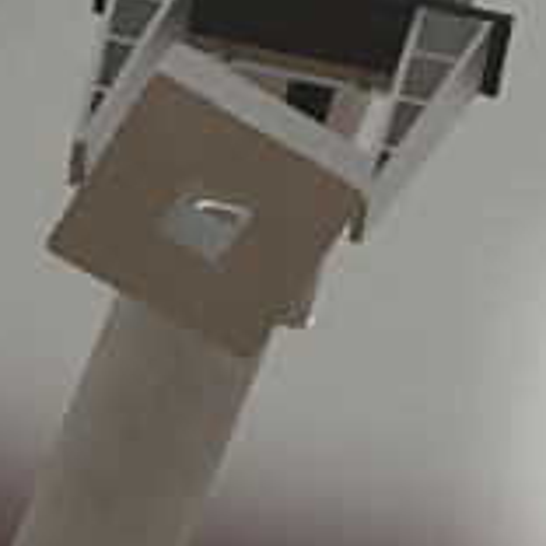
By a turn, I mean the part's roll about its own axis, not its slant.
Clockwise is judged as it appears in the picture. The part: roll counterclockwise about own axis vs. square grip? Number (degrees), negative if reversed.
-21

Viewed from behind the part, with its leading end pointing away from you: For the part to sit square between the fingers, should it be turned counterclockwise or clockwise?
Clockwise
